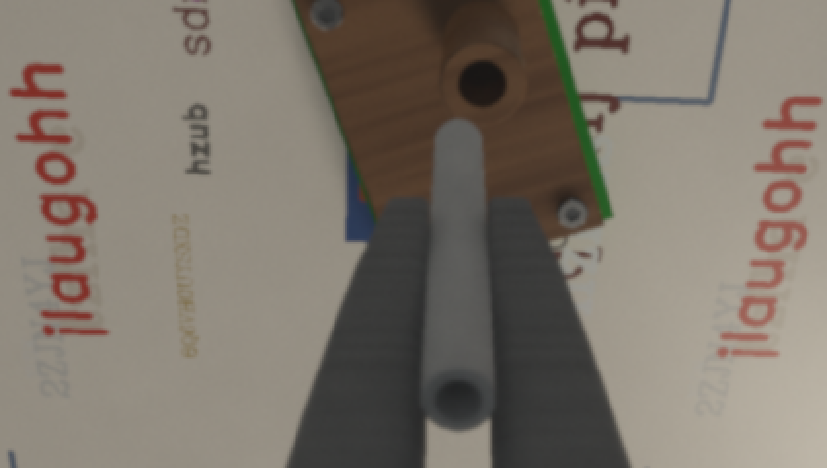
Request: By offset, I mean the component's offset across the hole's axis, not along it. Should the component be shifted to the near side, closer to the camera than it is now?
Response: Yes
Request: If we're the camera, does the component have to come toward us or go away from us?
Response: toward us
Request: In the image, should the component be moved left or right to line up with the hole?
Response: Right
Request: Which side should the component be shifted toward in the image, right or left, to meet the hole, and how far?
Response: Right, 4.0 mm
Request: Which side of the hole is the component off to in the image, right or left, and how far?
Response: Left, 4.0 mm
